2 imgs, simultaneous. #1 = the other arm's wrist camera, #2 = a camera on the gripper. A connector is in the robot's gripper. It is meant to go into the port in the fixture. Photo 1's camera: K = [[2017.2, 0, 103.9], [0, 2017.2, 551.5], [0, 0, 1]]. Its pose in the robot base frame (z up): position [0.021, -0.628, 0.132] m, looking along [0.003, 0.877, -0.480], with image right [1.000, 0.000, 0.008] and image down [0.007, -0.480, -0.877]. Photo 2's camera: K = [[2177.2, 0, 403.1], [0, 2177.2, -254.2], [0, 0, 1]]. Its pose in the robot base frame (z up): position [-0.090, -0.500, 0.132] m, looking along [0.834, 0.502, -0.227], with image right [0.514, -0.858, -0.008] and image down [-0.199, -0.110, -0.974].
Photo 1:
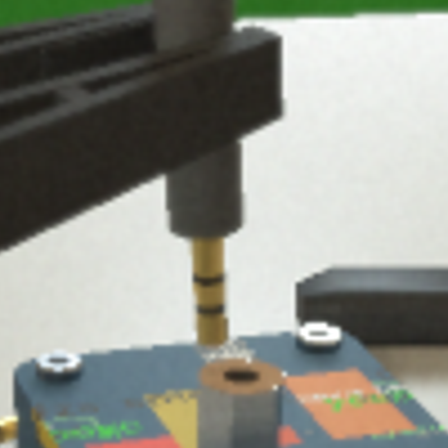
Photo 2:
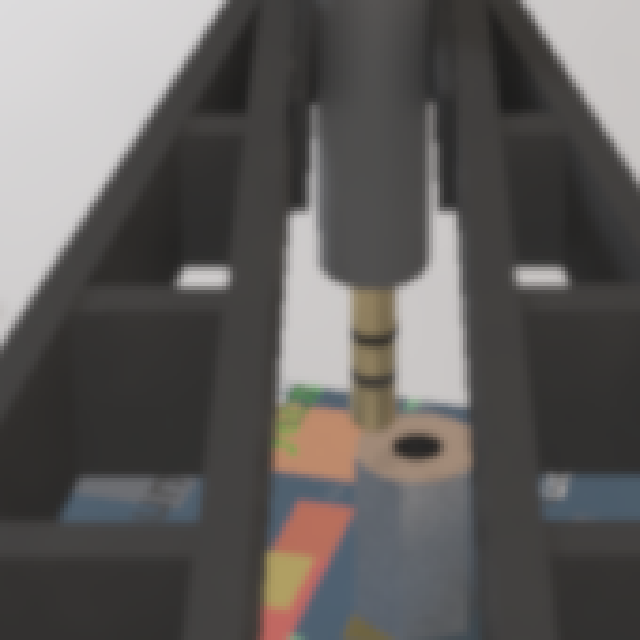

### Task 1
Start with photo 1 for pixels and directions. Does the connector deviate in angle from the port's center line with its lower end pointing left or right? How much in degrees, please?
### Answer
Right, 4.7°
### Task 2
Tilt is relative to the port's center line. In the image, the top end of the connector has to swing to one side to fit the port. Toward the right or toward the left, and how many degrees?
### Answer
Toward the right, 4.7°
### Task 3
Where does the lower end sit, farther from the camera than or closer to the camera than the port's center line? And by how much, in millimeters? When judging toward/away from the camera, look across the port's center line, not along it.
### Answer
Farther, 1.6 mm
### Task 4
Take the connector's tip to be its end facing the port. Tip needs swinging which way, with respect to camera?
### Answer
Toward the camera.
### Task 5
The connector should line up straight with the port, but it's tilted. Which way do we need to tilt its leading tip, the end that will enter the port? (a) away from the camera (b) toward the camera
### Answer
b
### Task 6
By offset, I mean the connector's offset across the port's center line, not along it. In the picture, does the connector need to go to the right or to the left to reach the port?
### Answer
It needs to go to the right.
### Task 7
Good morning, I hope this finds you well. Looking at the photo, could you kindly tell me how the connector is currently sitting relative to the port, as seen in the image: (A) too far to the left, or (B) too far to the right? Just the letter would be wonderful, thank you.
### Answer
A
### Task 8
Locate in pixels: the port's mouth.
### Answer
[241, 376]
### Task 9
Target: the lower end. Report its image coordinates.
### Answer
[212, 343]
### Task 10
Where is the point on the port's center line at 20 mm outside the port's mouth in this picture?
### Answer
[249, 201]
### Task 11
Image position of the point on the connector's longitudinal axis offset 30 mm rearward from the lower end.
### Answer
[197, 79]
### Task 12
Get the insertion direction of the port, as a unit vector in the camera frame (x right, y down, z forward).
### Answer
[-0.01, 0.88, 0.48]
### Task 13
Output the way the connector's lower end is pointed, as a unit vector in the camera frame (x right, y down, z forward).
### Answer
[0.08, 0.84, 0.54]
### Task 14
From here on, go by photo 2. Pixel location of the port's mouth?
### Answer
[417, 447]
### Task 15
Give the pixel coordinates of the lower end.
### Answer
[374, 422]
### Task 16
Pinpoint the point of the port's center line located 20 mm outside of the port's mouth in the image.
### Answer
[415, 200]
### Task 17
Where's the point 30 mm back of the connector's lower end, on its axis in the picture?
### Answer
[373, 59]
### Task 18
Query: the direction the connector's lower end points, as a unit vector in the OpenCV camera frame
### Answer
[0.00, 0.94, 0.33]
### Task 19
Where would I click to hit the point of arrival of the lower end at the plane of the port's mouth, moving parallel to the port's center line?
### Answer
[374, 460]
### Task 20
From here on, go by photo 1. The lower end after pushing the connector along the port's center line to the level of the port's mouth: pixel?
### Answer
[211, 369]
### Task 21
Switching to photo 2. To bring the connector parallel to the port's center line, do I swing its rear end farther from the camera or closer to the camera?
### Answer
Farther
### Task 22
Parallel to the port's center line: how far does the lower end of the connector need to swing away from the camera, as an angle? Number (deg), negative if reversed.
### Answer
-6.2
